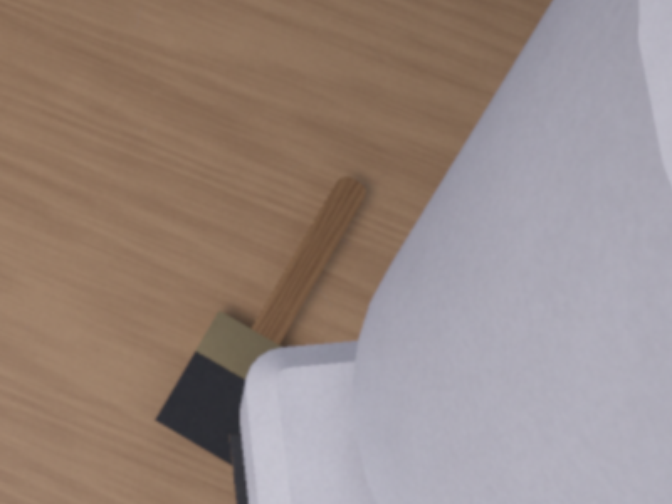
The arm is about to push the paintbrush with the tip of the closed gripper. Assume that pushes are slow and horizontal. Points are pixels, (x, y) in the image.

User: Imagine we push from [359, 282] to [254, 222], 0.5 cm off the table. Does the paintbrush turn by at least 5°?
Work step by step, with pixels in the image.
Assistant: In the image, it goes mostly left.
The center of mass is at [259, 345].
The push's line passes above the center of mass.
Pushing left, above the center of mass, turns it counterclockwise.
Answer: Yes
